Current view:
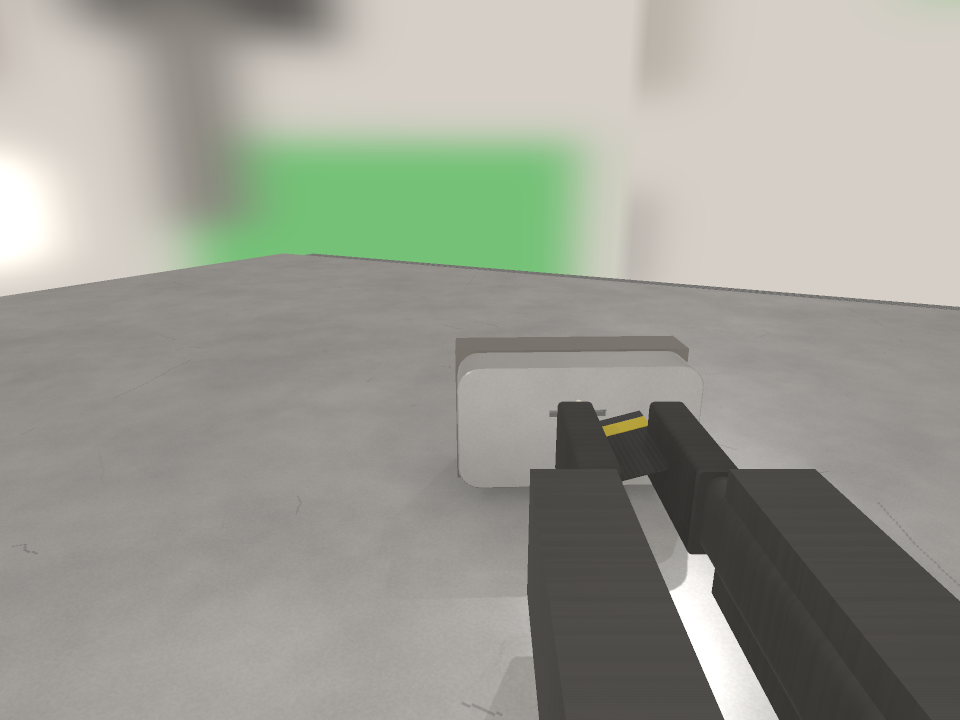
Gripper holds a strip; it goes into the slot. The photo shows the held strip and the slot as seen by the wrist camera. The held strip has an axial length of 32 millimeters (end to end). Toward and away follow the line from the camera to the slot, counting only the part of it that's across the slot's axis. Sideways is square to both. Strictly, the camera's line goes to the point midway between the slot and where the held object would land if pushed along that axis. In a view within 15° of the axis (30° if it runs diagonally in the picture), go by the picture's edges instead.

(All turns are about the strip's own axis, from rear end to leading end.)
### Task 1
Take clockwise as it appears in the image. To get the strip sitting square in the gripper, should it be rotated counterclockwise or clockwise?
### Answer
Clockwise

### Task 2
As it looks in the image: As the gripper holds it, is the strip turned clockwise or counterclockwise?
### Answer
Counterclockwise

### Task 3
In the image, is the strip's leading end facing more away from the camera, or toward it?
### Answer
Away

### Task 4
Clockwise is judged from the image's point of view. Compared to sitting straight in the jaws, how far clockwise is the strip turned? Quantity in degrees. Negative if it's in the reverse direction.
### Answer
-15

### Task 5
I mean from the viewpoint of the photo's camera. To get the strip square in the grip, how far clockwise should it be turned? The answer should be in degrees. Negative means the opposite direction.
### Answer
15
